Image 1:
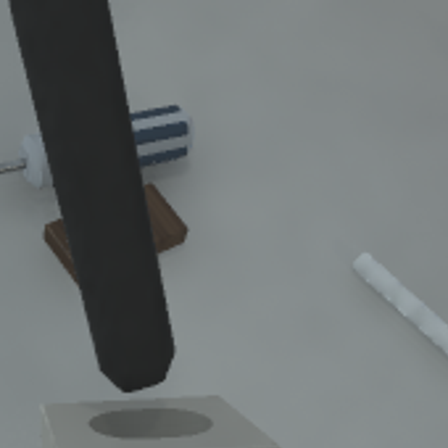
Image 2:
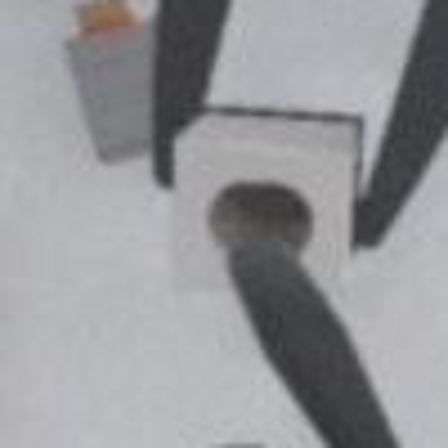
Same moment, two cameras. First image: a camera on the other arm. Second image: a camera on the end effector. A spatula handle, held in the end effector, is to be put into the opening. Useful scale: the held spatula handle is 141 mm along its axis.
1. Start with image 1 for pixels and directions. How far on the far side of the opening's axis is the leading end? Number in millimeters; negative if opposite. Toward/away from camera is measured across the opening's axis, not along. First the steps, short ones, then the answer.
Image 1: leading end at [142, 384], opening at [151, 422]
Image 2: leading end at [257, 256], opening at [260, 222]
Let g be the gap along the axis, d the offset away from image 1's camera, and s the offset to the right in image 1
s ≈ -1.4 mm
In image 1 it looks 6.1 mm out along the axis: 0.95 g + 0.3 d = 6.1
In image 2 it looks 5.9 mm out along the axis: 0.24 g + 0.96 d + 0.13 s = 5.9
Solving: g = 4.8 mm, d = 5.1 mm
So: 5.1

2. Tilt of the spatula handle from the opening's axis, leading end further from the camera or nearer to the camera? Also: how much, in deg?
4° further
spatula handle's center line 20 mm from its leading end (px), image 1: [114, 255]
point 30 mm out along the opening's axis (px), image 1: [155, 213]
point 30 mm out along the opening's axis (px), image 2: [241, 264]
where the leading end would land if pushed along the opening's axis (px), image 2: [260, 250]
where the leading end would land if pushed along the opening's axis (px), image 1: [142, 413]

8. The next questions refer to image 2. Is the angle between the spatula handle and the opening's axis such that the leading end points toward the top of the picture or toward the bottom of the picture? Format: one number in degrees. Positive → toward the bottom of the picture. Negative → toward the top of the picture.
0

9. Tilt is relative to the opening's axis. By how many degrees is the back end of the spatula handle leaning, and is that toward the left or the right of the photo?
13°, toward the right.

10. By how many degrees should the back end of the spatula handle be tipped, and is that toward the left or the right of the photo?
13°, toward the left.
